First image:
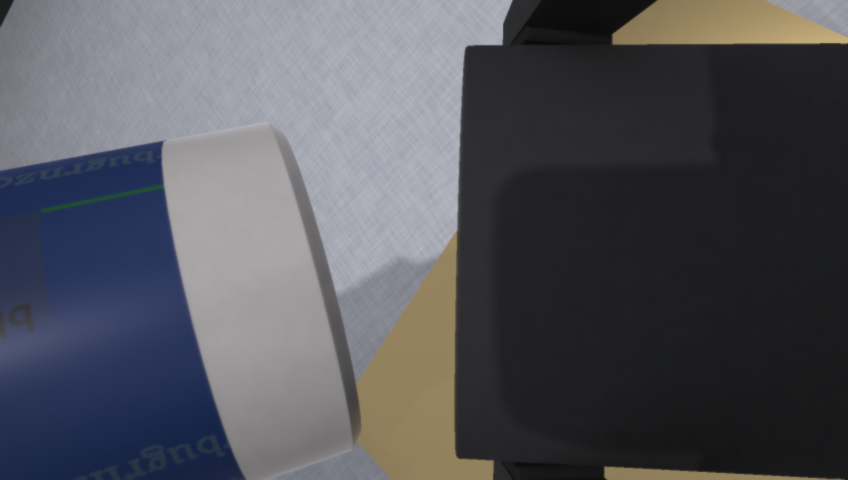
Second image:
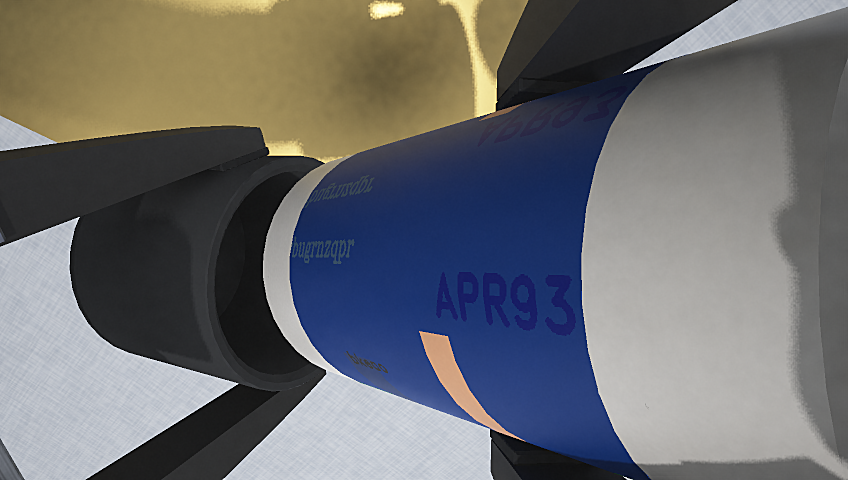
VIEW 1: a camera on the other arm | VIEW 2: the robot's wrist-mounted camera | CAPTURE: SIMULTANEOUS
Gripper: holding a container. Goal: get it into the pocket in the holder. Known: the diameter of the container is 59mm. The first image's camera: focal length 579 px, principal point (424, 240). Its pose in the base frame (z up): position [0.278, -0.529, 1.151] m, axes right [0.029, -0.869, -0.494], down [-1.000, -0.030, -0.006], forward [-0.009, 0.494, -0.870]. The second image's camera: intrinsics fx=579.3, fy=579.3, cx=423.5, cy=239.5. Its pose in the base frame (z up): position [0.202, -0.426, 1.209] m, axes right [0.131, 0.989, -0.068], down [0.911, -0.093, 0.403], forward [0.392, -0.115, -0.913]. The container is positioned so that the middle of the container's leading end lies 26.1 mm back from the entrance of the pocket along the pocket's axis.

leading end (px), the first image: (317, 282)
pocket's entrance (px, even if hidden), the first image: (462, 250)
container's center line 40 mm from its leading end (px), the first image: (75, 346)
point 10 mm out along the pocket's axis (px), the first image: (406, 249)
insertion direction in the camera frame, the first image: [1.00, 0.02, -0.08]
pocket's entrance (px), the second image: (301, 273)
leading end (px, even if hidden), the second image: (366, 265)
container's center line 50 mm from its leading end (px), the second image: (490, 268)
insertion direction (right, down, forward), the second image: [-0.87, -0.08, 0.49]
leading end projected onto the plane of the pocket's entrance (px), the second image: (293, 256)
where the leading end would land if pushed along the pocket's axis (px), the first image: (461, 287)
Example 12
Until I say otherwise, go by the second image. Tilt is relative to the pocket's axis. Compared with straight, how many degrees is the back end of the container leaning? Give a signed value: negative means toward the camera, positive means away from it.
-26°
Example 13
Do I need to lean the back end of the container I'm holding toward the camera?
No.
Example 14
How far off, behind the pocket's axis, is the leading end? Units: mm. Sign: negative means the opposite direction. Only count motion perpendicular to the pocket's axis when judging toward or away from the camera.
-4.6
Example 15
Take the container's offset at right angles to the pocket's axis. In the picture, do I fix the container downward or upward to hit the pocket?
Fix it downward in the picture.
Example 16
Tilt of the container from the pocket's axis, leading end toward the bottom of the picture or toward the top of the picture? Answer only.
down
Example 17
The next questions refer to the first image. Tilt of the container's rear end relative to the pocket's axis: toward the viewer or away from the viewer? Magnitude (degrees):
toward, 20°
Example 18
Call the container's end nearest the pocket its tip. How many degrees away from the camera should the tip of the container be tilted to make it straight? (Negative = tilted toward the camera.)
-20°
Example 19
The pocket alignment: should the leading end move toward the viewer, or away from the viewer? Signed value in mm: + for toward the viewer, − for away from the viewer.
-1.2
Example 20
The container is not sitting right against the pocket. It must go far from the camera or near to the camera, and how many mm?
Far from the camera, by 1.2 mm.
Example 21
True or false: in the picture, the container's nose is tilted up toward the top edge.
True
